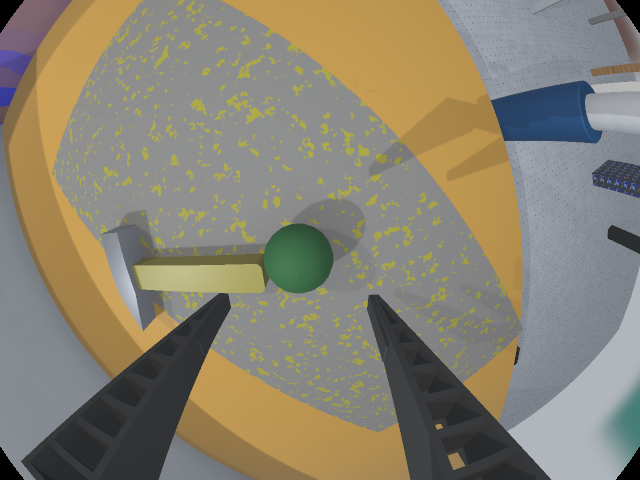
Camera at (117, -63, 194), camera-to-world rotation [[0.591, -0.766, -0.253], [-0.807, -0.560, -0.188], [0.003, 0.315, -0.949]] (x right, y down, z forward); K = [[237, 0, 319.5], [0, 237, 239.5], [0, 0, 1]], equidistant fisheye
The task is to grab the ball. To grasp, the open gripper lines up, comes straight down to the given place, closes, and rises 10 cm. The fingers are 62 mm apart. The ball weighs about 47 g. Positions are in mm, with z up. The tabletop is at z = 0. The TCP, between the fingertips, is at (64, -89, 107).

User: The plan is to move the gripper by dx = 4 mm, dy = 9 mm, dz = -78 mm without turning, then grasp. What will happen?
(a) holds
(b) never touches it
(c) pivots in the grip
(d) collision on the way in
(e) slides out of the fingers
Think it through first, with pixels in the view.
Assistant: Open fingertips: (257, 232) and (341, 232)
Their height above the table: 29 mm
Way in: clear.
The fingers overlap it by 18 mm from their tips.
They meet a corner or a slope.
That's too steep for friction to hold.
Answer: e
